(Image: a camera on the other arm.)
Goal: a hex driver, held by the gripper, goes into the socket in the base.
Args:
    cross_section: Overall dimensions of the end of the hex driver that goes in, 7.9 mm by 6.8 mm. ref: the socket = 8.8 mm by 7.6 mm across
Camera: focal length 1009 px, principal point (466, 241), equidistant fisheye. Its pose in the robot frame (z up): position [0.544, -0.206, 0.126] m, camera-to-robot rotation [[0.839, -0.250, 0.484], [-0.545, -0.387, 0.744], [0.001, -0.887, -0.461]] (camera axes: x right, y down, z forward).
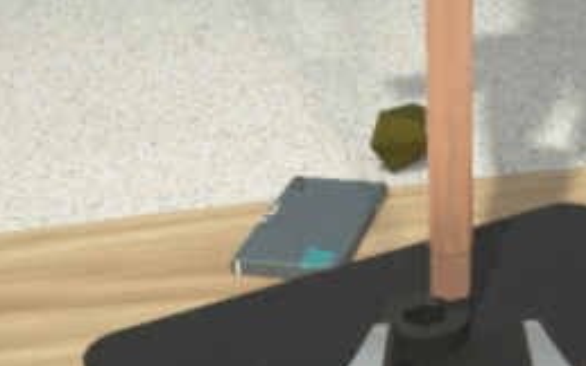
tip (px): (450, 292)
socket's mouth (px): (425, 313)
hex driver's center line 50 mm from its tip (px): (449, 29)
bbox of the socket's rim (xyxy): [404, 301, 446, 325]
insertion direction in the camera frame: [0.00, 0.89, 0.46]
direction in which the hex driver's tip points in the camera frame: [0.00, 0.89, 0.46]
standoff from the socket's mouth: 3.4 mm
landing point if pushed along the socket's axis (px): (451, 307)
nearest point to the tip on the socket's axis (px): (424, 297)
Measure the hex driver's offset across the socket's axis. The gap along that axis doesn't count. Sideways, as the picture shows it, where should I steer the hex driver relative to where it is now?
Further left
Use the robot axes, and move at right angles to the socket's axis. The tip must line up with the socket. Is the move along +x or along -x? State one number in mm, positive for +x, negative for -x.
-5.0
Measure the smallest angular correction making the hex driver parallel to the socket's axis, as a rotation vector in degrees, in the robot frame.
[0, 0, 0]
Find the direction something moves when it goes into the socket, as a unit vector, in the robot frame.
[0.00, 0.00, -1.00]
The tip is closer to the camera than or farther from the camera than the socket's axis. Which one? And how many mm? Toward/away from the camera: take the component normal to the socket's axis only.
farther, 1.8 mm
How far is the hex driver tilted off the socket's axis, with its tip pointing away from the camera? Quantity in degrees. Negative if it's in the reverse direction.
0
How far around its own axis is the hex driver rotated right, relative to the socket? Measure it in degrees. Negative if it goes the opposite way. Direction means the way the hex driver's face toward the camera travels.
-7
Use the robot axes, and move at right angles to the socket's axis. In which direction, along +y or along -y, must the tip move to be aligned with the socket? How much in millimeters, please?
+y, 1.0 mm
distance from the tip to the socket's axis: 5.1 mm
